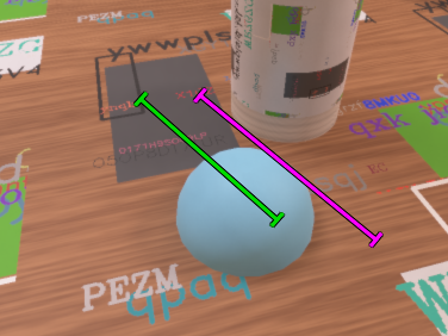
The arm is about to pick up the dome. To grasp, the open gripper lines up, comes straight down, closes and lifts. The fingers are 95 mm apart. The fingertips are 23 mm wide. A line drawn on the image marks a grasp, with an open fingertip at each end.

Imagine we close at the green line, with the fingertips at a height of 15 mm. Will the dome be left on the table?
Yes.
